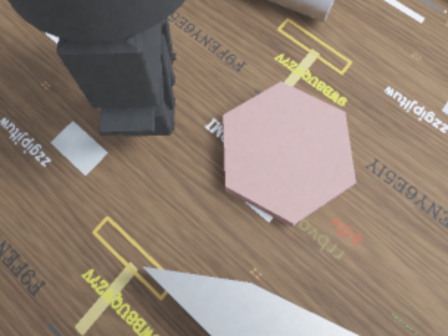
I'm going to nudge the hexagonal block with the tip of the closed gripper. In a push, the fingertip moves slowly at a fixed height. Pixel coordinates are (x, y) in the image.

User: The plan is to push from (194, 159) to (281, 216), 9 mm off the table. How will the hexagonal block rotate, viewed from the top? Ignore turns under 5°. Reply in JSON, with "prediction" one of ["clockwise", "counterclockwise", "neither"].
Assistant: {"prediction": "counterclockwise"}

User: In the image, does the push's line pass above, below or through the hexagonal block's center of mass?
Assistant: Below it

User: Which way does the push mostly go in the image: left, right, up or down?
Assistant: right
